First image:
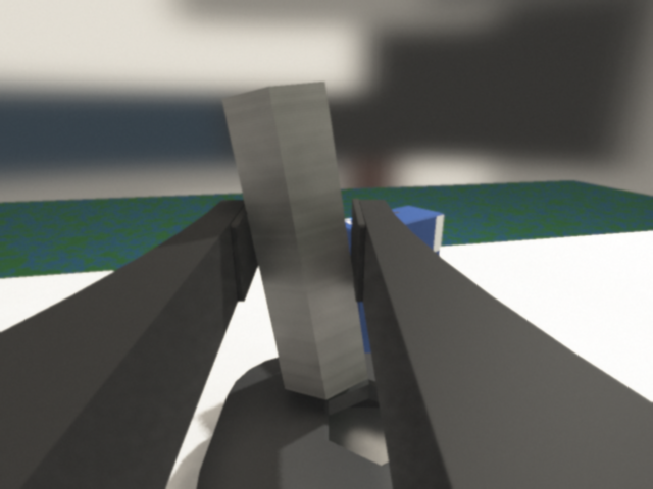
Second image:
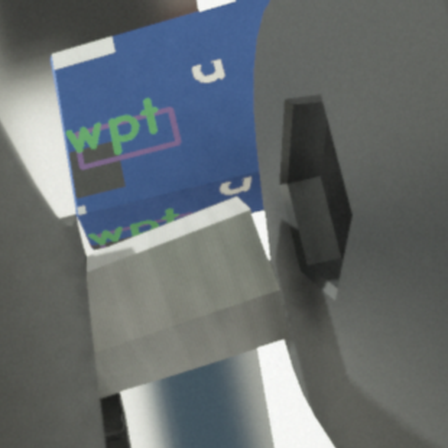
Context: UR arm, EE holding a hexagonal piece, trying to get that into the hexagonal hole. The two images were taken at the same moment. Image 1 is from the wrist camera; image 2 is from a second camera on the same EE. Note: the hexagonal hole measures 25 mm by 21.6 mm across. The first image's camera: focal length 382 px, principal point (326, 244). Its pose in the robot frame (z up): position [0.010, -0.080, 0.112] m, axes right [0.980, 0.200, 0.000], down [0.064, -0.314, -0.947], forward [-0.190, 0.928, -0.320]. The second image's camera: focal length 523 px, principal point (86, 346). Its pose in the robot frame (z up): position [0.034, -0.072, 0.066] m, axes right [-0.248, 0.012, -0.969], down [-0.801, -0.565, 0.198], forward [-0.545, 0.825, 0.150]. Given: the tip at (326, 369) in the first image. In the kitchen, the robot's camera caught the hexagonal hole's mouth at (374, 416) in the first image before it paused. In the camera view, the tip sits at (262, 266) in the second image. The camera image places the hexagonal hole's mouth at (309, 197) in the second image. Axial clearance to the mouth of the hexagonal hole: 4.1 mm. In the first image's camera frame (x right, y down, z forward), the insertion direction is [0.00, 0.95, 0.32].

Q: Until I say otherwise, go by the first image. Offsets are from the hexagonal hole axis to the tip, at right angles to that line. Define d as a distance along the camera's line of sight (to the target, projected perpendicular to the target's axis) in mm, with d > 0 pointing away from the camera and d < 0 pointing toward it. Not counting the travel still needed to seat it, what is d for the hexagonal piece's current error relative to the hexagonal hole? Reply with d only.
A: 11.4
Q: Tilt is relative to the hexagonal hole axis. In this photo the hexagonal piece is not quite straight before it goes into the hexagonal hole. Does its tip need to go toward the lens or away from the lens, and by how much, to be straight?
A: Away from the lens, 1.9°
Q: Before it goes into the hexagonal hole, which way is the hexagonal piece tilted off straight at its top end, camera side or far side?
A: Far side
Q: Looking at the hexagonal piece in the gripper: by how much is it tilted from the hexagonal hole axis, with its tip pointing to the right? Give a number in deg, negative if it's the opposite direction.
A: 9.0
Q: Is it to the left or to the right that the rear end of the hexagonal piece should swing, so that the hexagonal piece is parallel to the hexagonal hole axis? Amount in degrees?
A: right, 9.0°
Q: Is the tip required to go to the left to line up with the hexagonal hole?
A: no
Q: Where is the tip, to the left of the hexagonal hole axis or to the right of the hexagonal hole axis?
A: left
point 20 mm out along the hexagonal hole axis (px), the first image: (378, 343)
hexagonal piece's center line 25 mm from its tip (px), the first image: (310, 281)
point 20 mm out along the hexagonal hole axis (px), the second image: (151, 233)
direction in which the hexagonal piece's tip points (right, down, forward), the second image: [0.92, -0.32, -0.24]
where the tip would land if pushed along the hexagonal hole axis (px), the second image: (289, 260)
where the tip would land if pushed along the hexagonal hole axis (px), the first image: (326, 382)
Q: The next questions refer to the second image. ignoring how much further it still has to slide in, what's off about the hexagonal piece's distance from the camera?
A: it's too far
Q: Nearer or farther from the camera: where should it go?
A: nearer
